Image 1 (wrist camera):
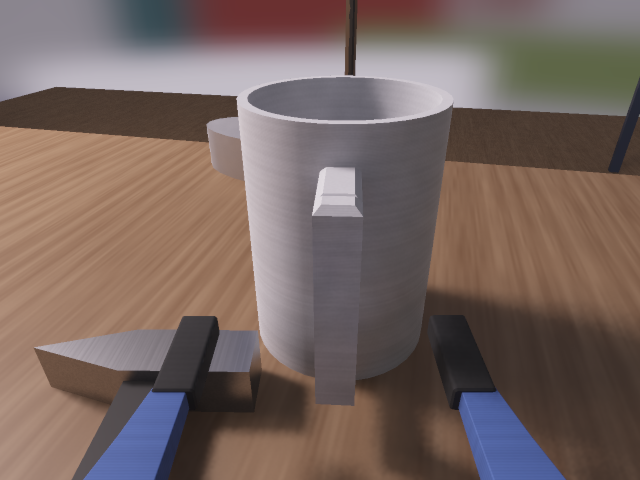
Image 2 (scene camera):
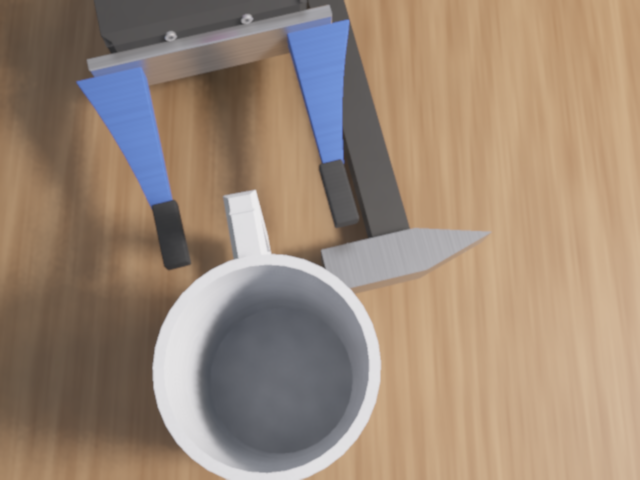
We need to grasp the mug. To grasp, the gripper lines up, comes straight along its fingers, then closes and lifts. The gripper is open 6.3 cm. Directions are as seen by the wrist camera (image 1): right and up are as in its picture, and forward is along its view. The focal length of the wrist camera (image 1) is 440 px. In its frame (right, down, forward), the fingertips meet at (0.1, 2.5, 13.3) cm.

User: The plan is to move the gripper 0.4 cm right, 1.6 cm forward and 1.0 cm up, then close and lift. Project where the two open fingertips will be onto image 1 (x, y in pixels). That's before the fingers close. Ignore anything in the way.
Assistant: (240, 285) and (427, 284)

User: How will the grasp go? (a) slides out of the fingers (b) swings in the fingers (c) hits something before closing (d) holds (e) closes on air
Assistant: d

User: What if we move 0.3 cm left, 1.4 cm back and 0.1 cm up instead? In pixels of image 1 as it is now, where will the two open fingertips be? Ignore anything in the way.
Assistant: (197, 332) and (431, 331)

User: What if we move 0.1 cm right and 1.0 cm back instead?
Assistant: (216, 331) and (441, 330)

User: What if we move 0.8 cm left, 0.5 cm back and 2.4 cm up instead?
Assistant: (186, 246) and (403, 245)

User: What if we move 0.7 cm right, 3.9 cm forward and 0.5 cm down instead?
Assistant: (258, 318) and (420, 318)
